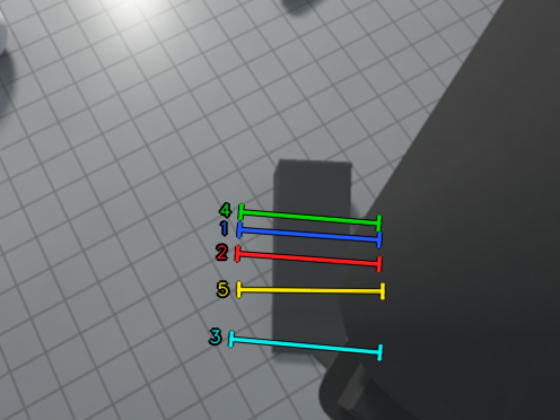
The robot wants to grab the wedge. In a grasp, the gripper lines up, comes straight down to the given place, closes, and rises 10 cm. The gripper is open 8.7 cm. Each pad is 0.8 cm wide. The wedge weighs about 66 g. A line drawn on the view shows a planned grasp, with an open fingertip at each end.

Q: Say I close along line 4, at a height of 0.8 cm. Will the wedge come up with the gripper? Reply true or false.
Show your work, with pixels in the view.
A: Open fingertips: (241, 211) and (378, 223)
Way in: clear.
The fingers overlap it by 1.2 cm from their tips.
Width at the pads: 4.3 cm
Once gripped, the pads press on it head-on.
Weight: about 66 g
Center of mass: (309, 233), 1.1 cm horizontally from the middle of where it's gripped
The pads can hold that.
Answer: true
